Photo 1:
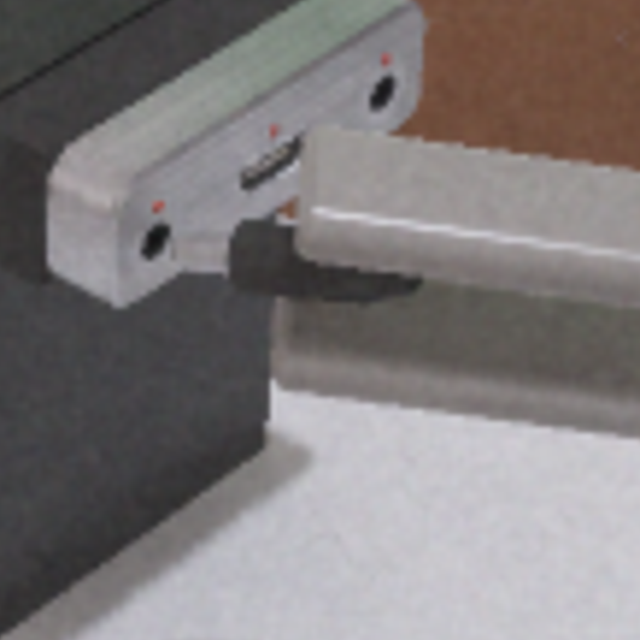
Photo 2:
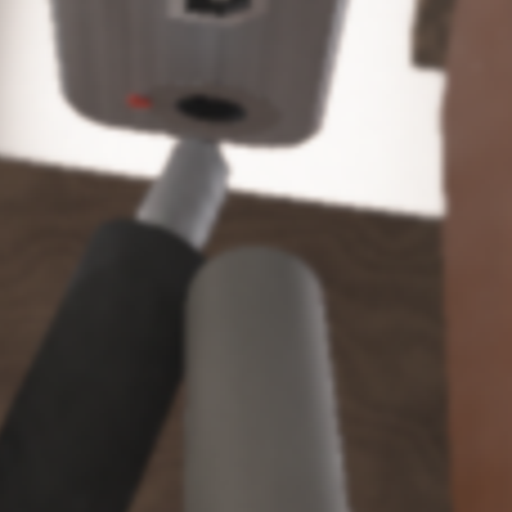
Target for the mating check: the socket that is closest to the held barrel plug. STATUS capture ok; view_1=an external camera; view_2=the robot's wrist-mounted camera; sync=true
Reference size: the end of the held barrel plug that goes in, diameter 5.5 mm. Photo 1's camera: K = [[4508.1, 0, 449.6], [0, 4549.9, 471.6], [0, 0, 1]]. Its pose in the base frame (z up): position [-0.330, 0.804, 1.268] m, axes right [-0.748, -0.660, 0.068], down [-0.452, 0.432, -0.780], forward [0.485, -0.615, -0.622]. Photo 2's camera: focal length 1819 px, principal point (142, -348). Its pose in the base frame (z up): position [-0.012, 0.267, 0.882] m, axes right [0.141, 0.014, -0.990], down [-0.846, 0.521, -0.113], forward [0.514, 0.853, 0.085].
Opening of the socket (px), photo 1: (155, 240)
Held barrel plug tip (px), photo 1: (176, 251)
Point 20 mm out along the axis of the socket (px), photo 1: (261, 297)
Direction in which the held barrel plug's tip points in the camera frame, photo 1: [-0.91, -0.09, 0.40]
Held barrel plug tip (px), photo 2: (204, 153)
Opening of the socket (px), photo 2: (210, 109)
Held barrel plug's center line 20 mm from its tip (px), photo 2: (110, 364)
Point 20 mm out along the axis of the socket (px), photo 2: (179, 356)
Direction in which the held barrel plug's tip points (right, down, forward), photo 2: [0.37, -0.58, 0.72]
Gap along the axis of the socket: 3.8 mm
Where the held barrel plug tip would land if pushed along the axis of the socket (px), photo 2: (210, 108)
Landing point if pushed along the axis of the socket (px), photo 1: (156, 240)
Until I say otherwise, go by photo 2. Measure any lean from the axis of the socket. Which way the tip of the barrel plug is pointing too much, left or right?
It points too much to the right.
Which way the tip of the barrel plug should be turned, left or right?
It should be turned to the left.
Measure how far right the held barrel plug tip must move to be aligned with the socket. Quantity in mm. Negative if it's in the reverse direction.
0.0
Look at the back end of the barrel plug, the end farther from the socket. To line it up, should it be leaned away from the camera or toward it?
Away
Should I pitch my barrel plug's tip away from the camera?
No.
